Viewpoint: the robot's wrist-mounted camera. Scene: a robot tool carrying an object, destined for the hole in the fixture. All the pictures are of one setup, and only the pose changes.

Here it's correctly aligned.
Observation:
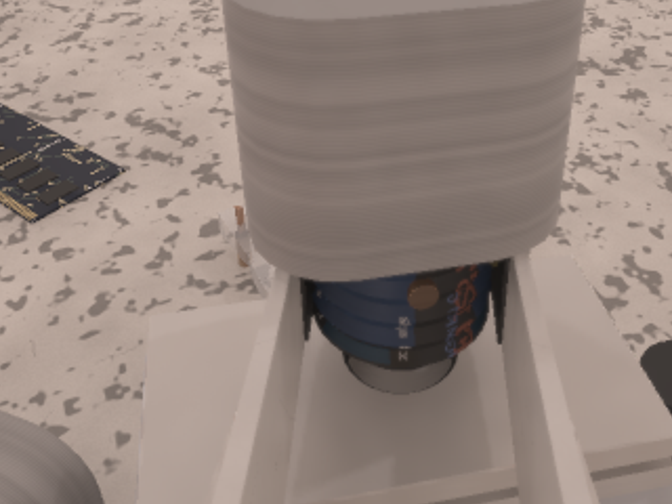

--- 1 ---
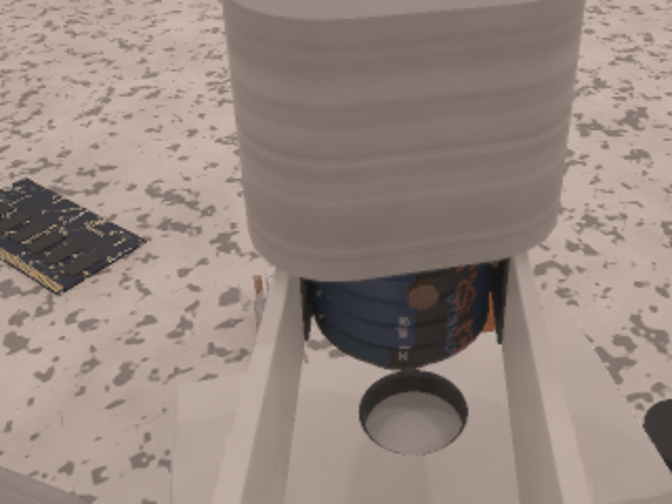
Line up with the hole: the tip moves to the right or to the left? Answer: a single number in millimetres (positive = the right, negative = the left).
2
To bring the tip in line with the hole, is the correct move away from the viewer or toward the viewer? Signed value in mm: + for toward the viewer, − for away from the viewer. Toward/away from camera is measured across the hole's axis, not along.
-2
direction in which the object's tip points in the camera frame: [0.01, 0.87, 0.50]

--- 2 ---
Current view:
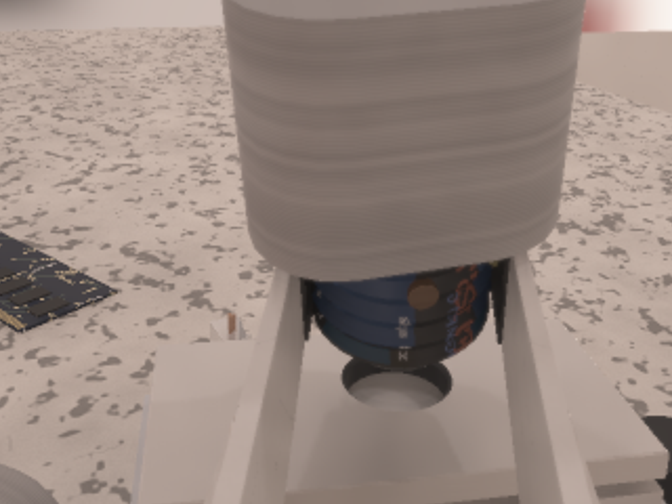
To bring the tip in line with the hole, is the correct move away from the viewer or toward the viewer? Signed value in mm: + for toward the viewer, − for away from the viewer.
-6
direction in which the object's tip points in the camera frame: [0.01, 0.87, 0.50]

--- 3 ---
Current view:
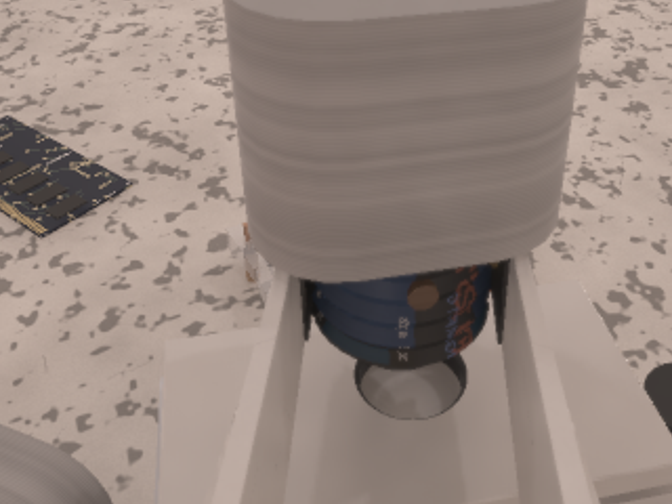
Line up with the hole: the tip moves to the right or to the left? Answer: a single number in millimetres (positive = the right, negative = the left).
2
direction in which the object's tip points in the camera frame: [0.00, 0.87, 0.50]

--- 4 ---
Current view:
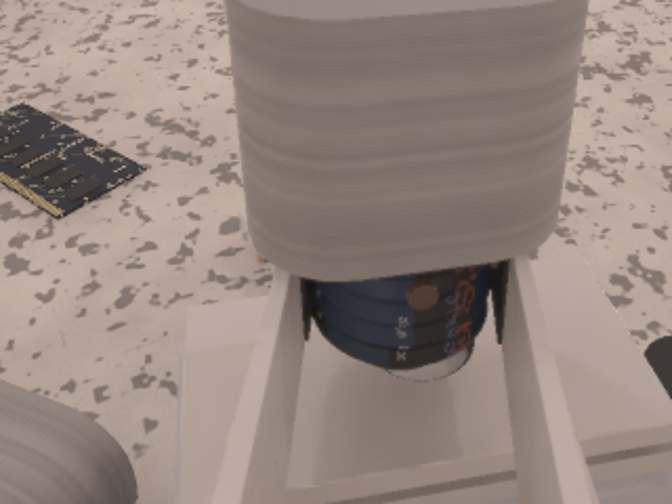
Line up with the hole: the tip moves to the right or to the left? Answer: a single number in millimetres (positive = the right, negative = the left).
5
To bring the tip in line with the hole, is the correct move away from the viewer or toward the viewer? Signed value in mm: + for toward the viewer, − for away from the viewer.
-9
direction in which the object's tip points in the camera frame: [0.00, 0.87, 0.50]

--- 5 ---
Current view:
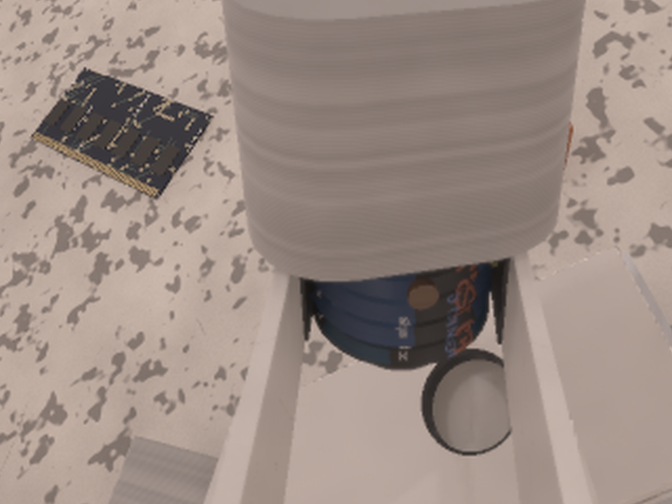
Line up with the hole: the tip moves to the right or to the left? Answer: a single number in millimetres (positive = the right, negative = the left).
4
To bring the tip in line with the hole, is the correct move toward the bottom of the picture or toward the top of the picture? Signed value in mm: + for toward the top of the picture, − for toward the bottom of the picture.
-5
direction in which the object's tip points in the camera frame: [0.01, 0.87, 0.50]

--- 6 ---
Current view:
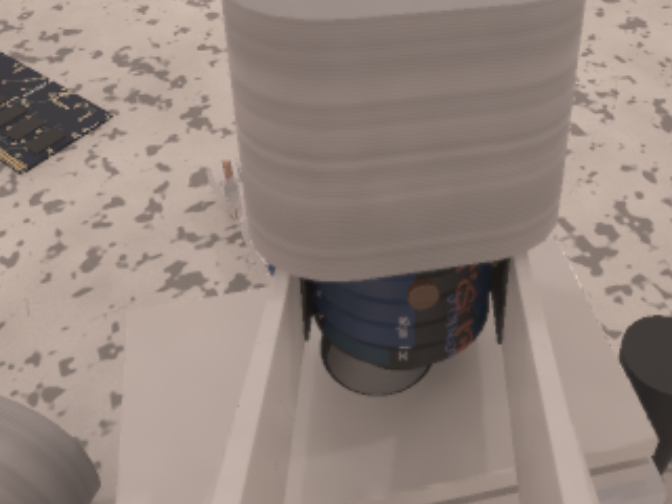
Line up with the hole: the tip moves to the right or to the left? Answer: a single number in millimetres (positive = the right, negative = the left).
-5
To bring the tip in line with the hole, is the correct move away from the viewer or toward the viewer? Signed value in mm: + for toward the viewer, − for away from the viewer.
1
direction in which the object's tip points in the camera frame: [0.01, 0.87, 0.50]

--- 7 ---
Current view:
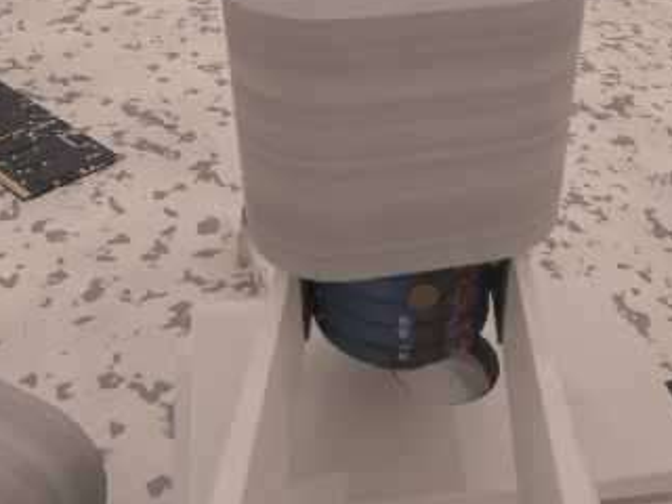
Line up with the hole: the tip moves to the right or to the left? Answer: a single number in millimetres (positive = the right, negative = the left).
10
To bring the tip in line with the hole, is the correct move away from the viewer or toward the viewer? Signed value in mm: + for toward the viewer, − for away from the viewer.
-3
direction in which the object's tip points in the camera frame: [0.01, 0.87, 0.50]
